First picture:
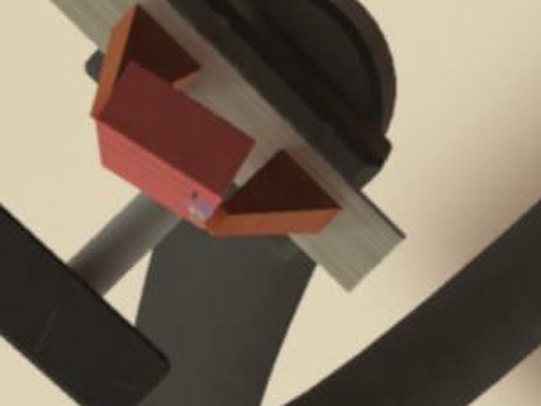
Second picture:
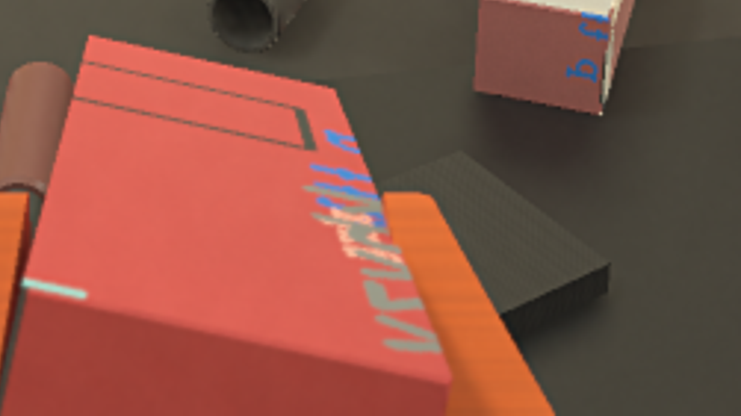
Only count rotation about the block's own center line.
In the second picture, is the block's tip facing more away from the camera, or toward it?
away
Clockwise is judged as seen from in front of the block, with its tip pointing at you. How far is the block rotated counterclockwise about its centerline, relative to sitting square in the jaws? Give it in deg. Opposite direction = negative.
13
